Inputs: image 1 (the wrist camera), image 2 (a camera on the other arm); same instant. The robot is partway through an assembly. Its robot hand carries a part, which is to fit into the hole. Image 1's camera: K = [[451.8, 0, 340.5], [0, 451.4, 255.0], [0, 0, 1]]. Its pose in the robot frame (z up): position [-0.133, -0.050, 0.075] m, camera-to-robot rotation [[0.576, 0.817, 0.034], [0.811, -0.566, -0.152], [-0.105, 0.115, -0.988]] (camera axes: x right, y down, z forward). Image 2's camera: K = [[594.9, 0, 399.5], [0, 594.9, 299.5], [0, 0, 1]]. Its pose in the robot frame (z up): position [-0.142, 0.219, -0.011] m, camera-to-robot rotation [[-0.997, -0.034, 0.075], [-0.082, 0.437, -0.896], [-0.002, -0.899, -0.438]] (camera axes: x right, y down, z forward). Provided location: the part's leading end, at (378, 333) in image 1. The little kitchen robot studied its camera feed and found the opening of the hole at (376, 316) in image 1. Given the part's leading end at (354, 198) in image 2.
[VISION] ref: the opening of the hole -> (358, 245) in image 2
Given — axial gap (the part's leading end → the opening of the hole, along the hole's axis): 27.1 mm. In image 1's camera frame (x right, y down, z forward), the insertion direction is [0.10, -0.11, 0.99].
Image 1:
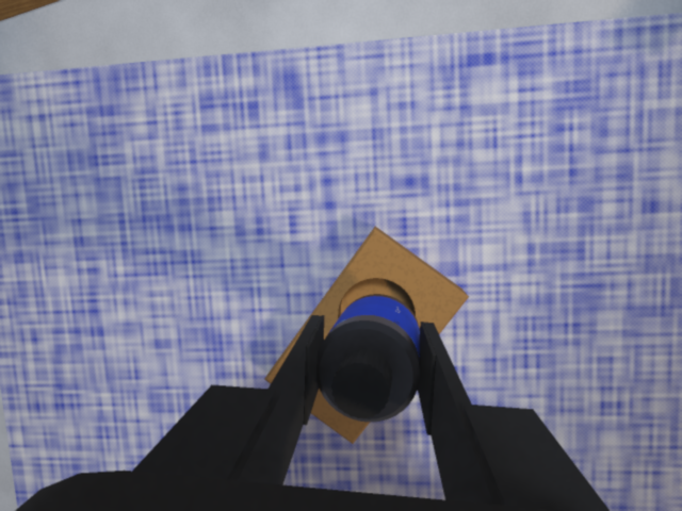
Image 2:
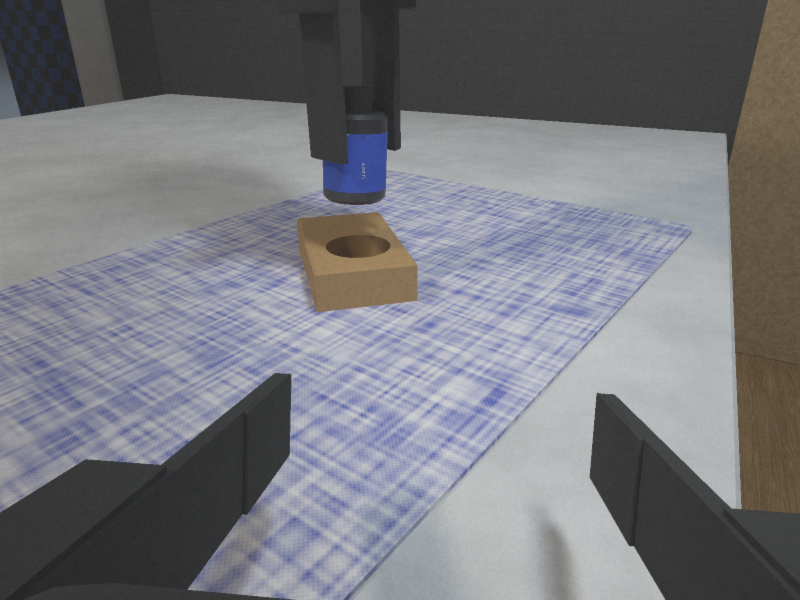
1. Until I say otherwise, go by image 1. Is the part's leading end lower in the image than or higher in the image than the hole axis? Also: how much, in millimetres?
0 mm
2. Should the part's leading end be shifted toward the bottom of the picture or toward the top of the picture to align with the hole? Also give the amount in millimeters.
0 mm
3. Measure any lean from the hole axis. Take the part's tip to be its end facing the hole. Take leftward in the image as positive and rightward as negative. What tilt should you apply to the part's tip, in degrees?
4°
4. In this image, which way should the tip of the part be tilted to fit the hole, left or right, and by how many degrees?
Left, 4 degrees
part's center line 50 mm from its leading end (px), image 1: (362, 382)
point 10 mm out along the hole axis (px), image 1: (375, 321)
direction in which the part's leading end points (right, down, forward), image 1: [0.17, -0.12, 0.98]
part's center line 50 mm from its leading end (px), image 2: (355, 98)
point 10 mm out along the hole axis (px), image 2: (357, 228)
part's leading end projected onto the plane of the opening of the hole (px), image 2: (356, 246)
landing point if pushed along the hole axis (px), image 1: (380, 316)
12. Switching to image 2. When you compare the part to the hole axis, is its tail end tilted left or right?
right
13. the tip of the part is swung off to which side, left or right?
left
